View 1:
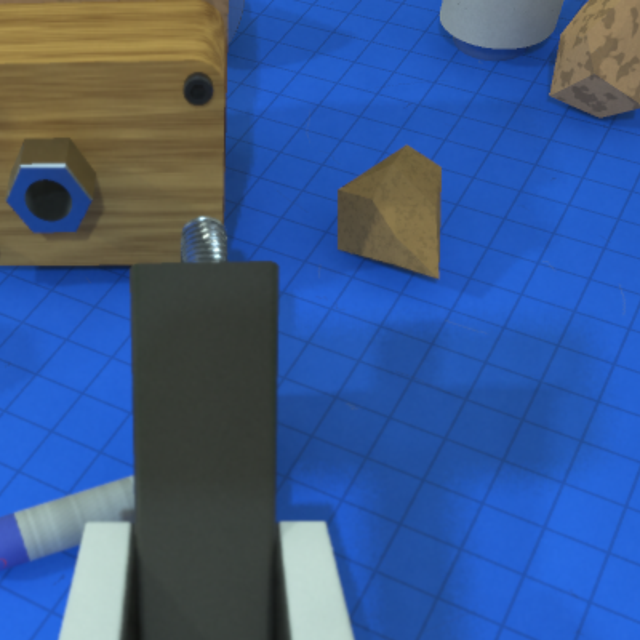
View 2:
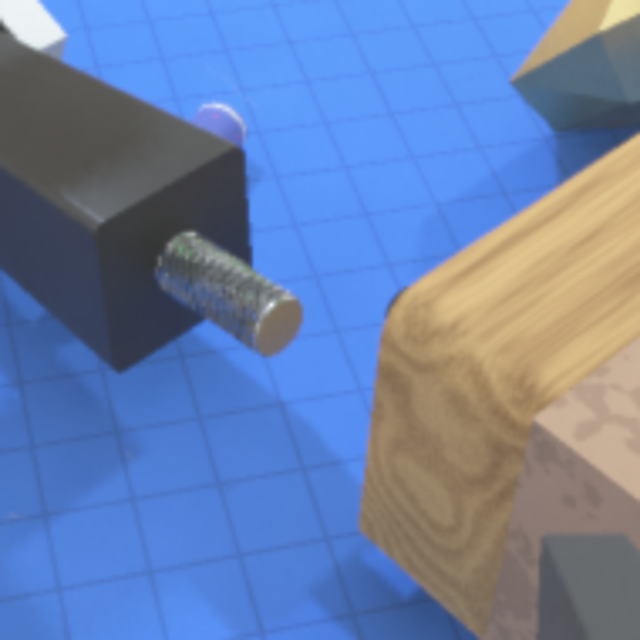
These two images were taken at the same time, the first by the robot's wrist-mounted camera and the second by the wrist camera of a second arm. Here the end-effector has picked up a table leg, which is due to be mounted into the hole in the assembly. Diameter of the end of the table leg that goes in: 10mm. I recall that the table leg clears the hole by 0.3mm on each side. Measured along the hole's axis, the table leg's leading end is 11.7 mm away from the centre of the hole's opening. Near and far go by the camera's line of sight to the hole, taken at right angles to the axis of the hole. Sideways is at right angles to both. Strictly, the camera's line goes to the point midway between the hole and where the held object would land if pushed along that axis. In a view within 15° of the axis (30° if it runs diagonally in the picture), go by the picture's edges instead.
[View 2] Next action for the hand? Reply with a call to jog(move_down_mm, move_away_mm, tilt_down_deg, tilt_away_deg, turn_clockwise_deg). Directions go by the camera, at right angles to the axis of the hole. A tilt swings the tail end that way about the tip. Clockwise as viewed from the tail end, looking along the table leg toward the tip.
jog(-27.4, 21.4, -5, -5, 0)
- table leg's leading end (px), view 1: [204, 233]
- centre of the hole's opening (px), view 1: [48, 200]
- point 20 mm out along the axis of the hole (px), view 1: [38, 260]
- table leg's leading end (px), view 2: [280, 327]
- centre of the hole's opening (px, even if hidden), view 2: [508, 261]
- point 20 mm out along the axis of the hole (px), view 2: [410, 191]
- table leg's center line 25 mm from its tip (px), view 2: [165, 251]
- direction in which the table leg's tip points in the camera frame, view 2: [0.67, 0.40, -0.63]
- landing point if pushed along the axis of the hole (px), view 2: [338, 375]
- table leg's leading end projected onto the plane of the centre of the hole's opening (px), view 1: [204, 198]
